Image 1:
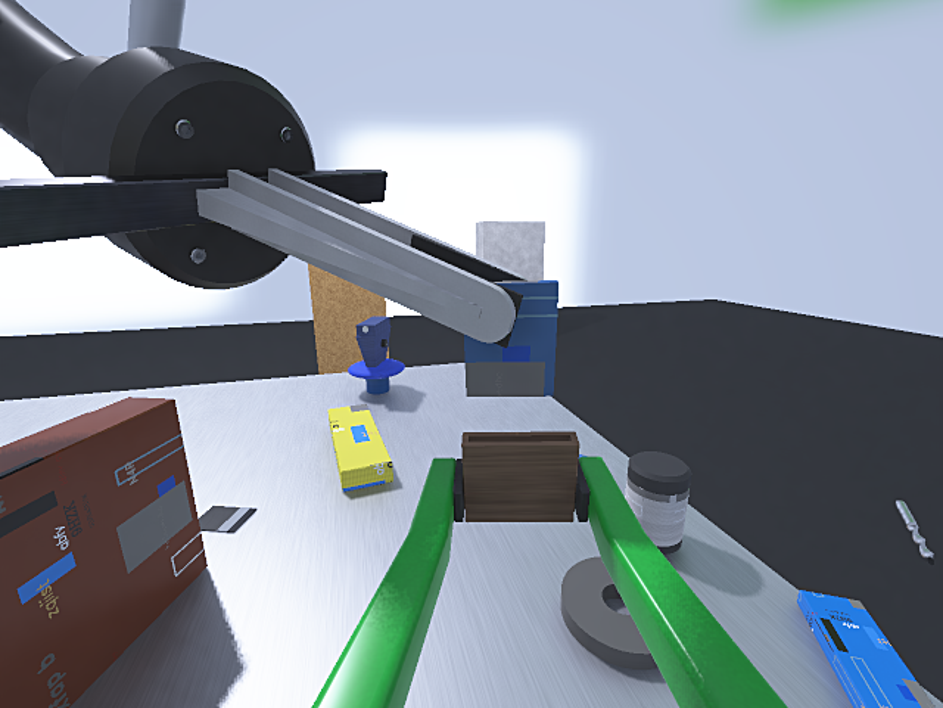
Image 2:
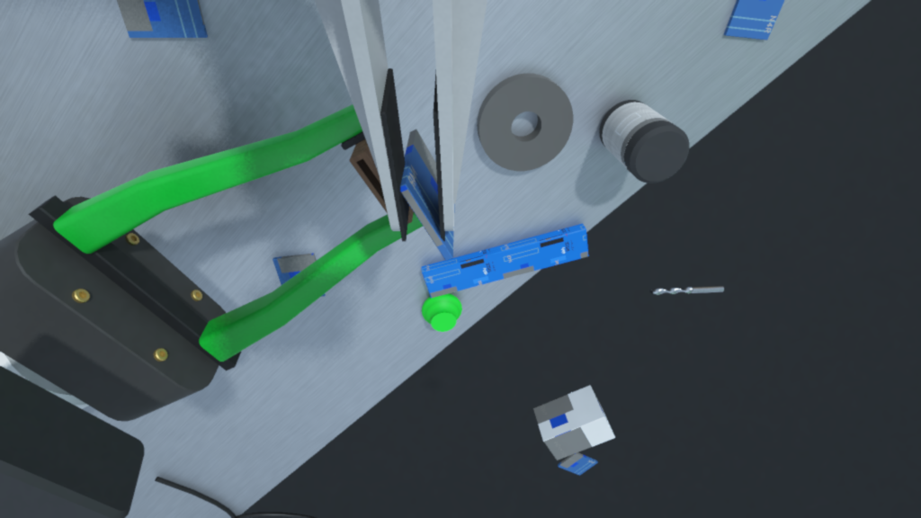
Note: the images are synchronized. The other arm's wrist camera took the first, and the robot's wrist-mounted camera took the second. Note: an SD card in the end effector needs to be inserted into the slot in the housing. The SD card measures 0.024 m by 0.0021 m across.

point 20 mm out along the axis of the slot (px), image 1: (520, 362)
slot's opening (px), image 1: (519, 438)
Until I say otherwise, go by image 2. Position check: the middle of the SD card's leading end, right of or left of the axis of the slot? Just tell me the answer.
right
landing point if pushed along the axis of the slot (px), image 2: (433, 162)
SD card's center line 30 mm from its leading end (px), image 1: (509, 289)
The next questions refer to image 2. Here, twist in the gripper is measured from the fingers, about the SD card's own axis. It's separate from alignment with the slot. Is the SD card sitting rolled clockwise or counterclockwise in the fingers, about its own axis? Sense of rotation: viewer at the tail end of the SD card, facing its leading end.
counterclockwise
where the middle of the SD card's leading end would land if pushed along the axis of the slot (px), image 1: (509, 399)
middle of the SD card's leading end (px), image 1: (509, 395)
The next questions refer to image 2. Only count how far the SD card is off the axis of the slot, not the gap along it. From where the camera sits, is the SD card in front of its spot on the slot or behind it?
in front
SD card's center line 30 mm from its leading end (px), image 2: (427, 220)
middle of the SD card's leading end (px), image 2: (433, 164)
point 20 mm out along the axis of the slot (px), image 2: (372, 228)
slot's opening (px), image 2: (382, 192)
